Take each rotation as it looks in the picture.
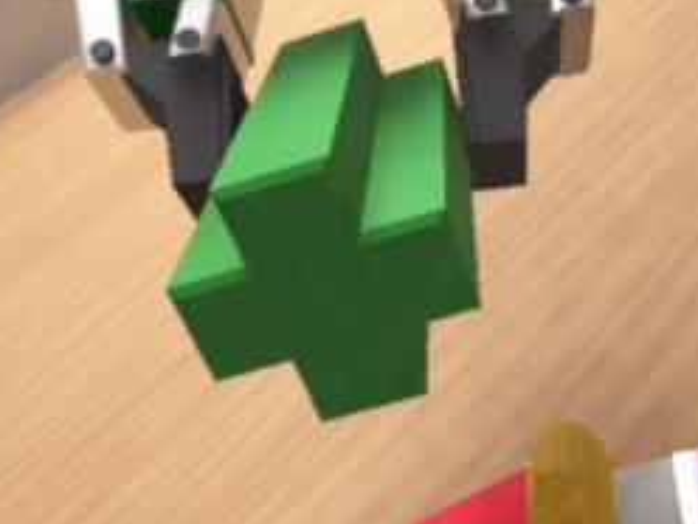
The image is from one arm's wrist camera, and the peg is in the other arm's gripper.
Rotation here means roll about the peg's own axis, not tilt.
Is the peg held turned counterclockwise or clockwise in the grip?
Counterclockwise

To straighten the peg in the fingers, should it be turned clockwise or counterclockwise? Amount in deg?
11° clockwise
